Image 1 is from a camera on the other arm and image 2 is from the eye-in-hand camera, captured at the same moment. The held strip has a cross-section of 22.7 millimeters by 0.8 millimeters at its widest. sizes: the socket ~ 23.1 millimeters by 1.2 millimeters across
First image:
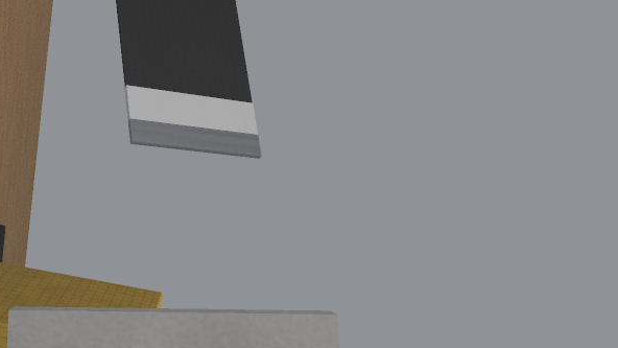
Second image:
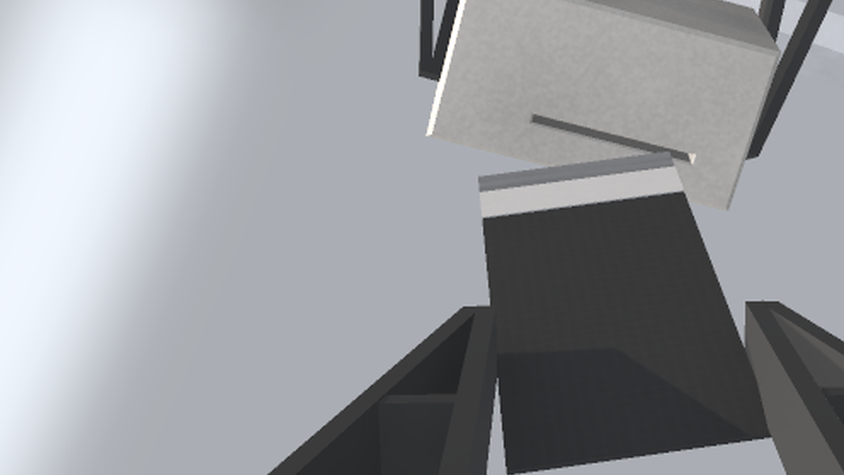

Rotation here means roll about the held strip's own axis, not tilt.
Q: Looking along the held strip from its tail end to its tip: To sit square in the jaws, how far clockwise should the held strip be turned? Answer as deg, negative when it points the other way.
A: 5

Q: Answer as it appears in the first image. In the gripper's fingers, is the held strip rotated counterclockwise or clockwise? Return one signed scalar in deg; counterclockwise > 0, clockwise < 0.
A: -5

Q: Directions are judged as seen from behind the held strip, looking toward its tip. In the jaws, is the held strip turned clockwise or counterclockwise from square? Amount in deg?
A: counterclockwise, 5°
